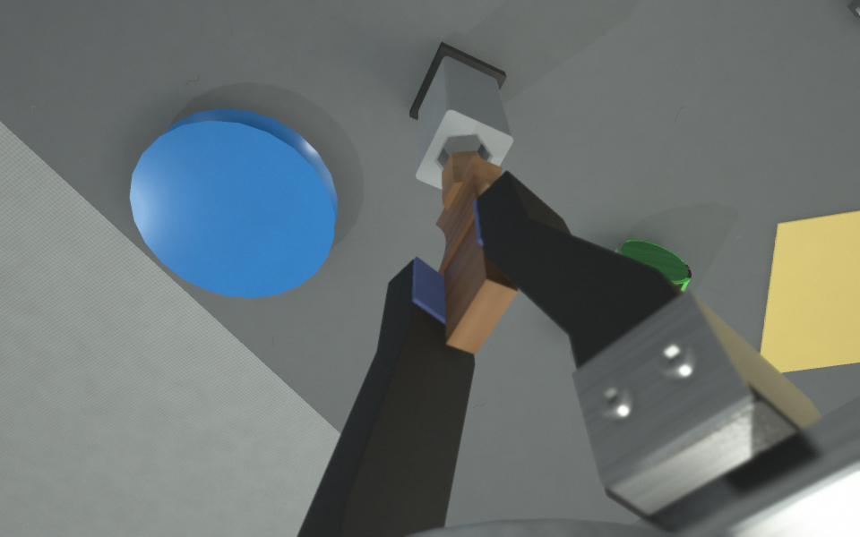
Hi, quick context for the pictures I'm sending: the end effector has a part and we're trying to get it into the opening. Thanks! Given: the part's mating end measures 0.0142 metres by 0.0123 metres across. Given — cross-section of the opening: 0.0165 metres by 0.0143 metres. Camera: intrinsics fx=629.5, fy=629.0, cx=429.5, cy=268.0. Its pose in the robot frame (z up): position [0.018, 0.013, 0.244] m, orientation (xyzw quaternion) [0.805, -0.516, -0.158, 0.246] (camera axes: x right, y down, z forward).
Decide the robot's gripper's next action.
It's lined up and straight, so slide it straight in.

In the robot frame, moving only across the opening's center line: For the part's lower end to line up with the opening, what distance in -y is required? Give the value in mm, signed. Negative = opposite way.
0.0

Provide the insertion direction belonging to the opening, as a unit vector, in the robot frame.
[0.00, 0.00, -1.00]

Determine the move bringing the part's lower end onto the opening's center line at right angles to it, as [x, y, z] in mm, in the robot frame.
[-0.1, 0.0, 0.0]

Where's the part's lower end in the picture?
(465, 169)

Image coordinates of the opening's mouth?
(463, 158)

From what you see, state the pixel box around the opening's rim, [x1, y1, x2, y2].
[438, 135, 488, 180]

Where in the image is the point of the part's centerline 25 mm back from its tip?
(469, 210)

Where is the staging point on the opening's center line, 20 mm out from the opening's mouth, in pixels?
(466, 187)

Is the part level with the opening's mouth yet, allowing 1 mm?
No

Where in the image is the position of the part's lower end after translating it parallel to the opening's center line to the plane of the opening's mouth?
(463, 158)

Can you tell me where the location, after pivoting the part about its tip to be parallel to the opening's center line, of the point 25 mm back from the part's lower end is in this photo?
(469, 210)
